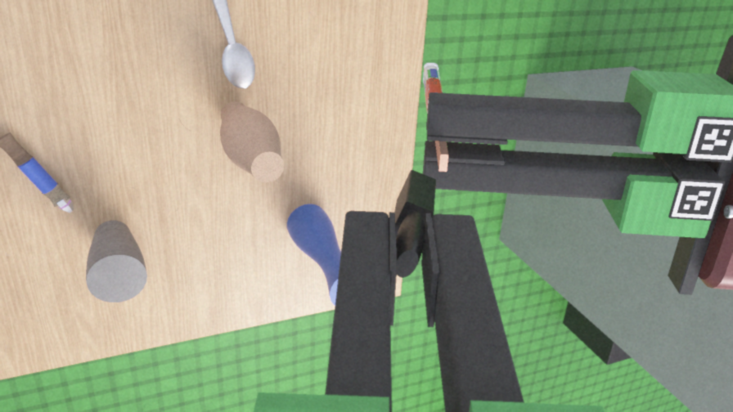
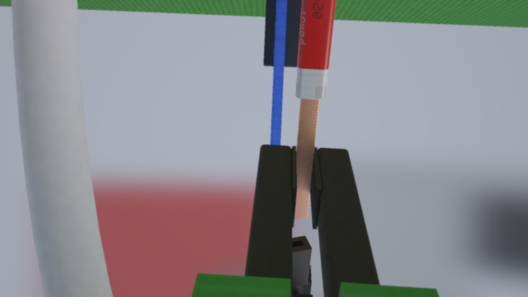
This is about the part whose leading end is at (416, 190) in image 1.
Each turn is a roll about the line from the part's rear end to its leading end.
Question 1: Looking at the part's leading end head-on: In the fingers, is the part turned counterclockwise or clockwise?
Counterclockwise
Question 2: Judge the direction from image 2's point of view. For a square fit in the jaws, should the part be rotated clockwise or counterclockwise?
Clockwise
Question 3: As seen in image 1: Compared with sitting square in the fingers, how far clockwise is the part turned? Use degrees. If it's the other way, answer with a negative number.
19
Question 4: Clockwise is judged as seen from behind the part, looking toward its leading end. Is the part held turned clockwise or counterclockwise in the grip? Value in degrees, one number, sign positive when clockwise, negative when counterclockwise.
19
